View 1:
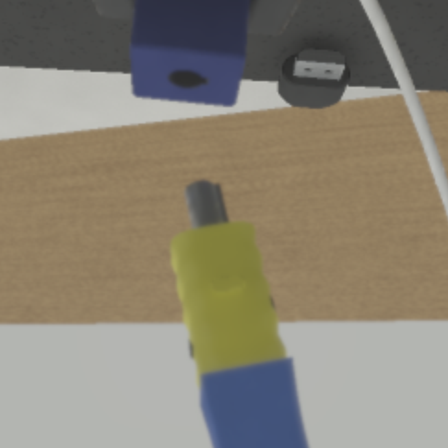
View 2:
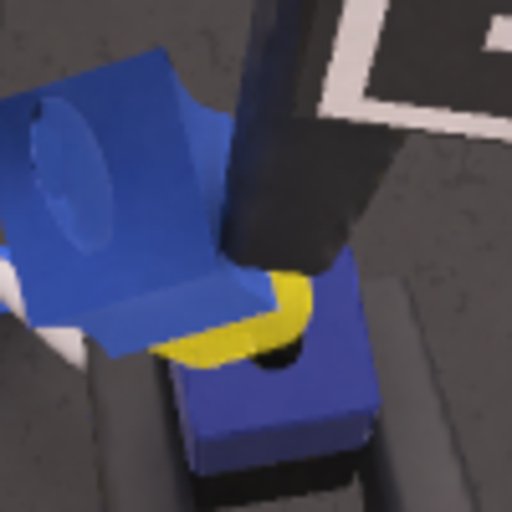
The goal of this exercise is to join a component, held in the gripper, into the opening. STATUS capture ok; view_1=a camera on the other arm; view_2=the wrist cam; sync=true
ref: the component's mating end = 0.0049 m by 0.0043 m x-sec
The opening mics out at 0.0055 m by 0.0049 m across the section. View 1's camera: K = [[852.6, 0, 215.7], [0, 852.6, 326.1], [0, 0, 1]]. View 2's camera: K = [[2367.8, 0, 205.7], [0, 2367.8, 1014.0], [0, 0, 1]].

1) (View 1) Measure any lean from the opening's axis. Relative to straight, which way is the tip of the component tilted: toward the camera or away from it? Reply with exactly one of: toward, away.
away
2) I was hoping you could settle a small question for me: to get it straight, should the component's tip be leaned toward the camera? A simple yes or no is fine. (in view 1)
Yes
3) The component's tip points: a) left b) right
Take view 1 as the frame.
a
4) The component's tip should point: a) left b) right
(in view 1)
b
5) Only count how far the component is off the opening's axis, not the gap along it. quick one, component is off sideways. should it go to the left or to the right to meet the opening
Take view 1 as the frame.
to the left
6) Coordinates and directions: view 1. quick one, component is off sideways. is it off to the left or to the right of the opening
to the right
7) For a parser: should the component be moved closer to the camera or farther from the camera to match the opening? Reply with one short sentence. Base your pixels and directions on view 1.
It should be moved farther from the camera.
